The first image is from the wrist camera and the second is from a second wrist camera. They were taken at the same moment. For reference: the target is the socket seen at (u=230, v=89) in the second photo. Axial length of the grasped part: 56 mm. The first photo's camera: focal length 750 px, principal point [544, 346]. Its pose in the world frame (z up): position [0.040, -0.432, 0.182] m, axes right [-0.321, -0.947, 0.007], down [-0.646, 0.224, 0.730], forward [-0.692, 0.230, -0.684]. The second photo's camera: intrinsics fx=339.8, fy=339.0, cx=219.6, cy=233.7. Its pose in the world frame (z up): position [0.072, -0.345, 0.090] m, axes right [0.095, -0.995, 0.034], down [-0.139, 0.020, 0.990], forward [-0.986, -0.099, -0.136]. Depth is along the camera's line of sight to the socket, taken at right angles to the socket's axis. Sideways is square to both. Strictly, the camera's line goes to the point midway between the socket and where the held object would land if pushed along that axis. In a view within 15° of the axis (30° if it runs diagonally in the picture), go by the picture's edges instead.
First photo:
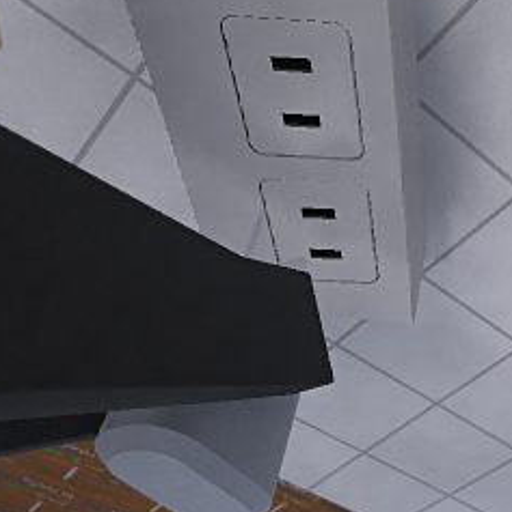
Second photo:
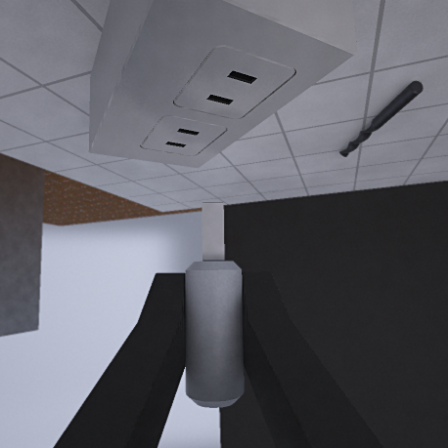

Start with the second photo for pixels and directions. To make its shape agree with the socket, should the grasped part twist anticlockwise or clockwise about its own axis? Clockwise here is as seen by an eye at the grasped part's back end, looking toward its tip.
clockwise
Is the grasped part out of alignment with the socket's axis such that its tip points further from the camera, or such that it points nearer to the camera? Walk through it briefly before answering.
Tip at [212, 206]
50 mm back along its center line: [214, 372]
If it were straight, that would be at [217, 373]
The difference has a component of 1.6 px further from the camera
At about 0.92 px/mm, that's 1.6 / 0.92 = 1.7 mm
Its back end leans asin(1.7 / 50) = 2° that way, so its tip points nearer to the camera
Final answer: nearer
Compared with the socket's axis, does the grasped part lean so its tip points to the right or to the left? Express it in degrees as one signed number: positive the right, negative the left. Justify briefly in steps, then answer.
Tip at [212, 206]
50 mm back along its center line: [214, 372]
If it were straight, that would be at [217, 373]
The difference has a component of 3.6 px to the left
At about 3.4 px/mm, that's 3.6 / 3.4 = 1.1 mm
Its back end leans asin(1.1 / 50) = 1° that way, so its tip points to the right
Final answer: 1
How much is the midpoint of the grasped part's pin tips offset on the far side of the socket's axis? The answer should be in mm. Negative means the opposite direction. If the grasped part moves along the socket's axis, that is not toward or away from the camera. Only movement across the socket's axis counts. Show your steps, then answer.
The second photo: tip at [212, 206], socket at [230, 89]
The first photo: tip at [272, 239], socket at [296, 93]
Let g be the gap along the axis, d the offset away from the second photo's camera, and s the offset to the right in the second photo
s ≈ -6.6 mm
In the second photo it looks 33.2 mm out along the axis: 0.86 g + 0.51 d + 0.02 s = 33.2
In the first photo it looks 6.5 mm across the axis (right is positive): 0.85 d + 0.53 s = 6.5
Solving: g = 31.8 mm, d = 11.8 mm
Final answer: 11.8
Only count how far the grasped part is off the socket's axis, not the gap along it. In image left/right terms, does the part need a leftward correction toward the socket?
No
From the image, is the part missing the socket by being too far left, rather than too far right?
Yes
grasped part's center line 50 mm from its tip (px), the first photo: [194, 459]
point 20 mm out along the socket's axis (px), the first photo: [274, 145]
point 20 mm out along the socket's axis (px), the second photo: [233, 155]
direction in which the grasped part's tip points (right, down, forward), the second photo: [-0.01, -0.99, 0.10]
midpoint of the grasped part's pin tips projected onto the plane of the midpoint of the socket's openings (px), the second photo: [209, 110]
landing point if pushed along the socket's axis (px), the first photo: [306, 149]
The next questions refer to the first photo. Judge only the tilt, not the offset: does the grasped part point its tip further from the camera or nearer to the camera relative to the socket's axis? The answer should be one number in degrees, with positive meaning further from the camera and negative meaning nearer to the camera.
-2
